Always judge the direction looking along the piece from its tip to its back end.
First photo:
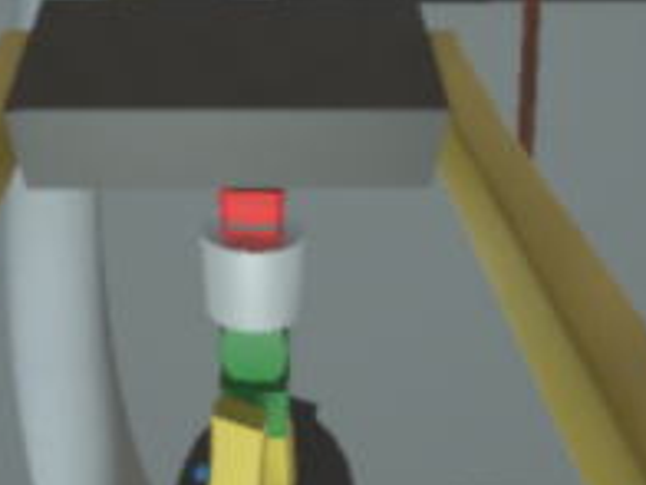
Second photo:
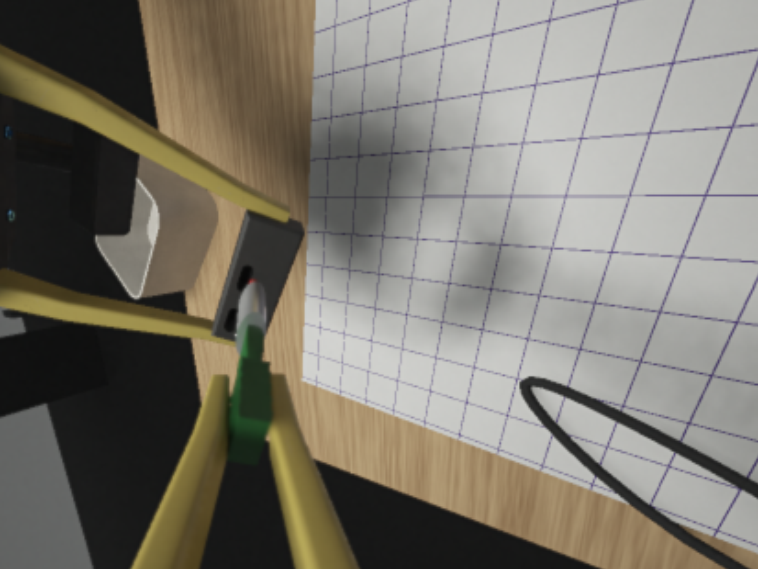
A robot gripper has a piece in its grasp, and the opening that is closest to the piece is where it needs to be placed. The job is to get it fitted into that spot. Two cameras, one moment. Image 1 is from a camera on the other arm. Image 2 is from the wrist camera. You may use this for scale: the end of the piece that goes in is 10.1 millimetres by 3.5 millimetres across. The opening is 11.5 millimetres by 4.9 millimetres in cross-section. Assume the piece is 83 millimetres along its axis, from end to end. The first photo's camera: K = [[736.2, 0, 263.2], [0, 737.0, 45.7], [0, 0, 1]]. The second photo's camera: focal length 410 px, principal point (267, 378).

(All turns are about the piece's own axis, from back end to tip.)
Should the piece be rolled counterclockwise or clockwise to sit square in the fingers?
Clockwise

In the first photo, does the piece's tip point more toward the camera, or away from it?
Toward

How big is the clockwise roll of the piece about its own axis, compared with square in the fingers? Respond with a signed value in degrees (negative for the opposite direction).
-14.1
